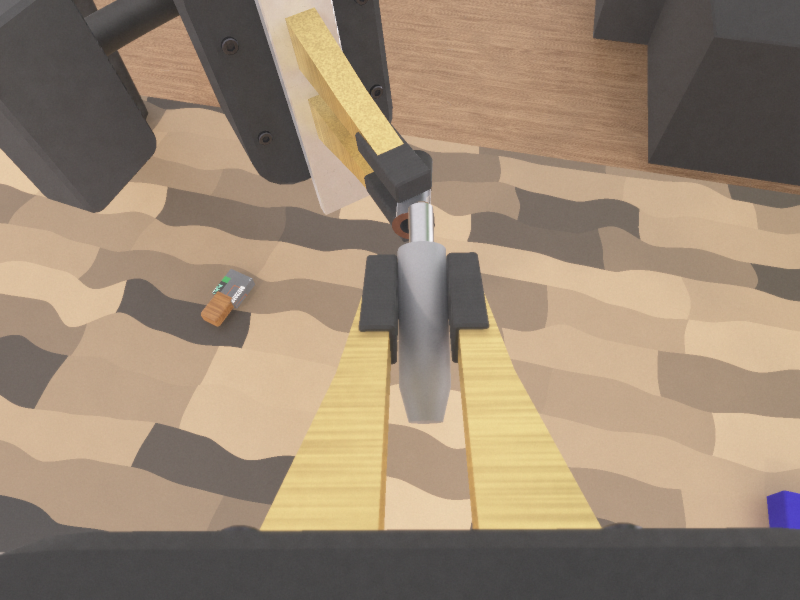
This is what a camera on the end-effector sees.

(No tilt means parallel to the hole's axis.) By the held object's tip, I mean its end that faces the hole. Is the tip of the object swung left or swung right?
It's swung left.

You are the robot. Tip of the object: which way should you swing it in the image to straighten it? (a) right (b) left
a

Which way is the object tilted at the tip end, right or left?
Left

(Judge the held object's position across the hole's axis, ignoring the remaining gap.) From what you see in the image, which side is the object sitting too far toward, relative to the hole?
The right

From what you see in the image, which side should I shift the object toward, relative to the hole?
The left

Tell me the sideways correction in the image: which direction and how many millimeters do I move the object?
Left, 2 mm

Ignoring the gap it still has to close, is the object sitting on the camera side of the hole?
Yes

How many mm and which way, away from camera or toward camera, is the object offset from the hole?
15 mm toward the camera.

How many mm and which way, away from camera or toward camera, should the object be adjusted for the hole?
15 mm away from the camera.

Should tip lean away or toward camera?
away

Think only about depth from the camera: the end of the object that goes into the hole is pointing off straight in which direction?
Toward the camera

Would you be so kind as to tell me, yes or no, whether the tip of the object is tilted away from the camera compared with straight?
No
